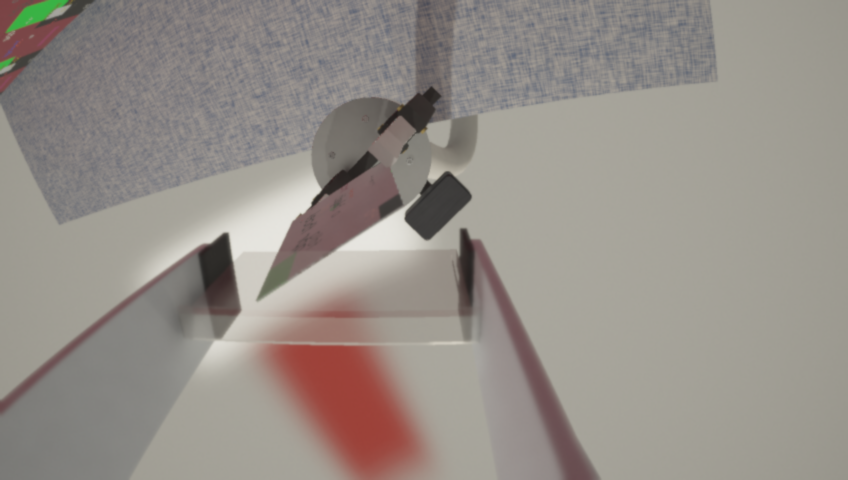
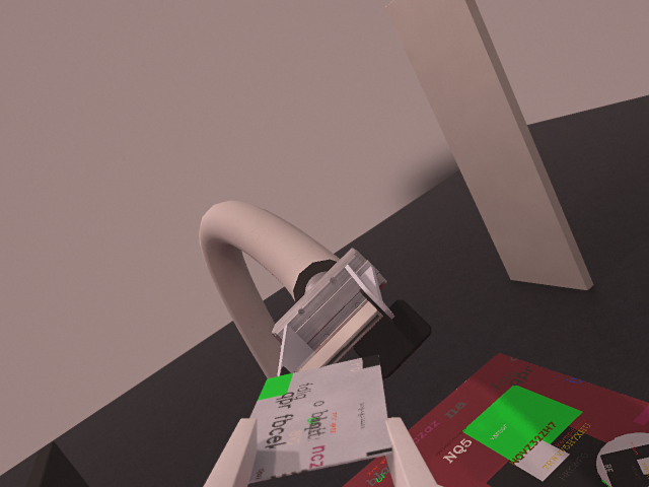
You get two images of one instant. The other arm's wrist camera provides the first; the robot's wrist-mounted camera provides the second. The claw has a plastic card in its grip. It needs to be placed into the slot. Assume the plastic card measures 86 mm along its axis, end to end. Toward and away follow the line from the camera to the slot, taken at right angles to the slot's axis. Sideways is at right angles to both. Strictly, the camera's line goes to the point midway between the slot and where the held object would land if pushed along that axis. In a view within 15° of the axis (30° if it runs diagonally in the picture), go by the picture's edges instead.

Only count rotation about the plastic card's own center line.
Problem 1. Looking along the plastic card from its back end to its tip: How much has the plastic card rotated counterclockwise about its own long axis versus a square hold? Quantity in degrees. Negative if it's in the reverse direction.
14
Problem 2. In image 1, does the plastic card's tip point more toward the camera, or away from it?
Toward
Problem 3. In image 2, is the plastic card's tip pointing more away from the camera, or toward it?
Away
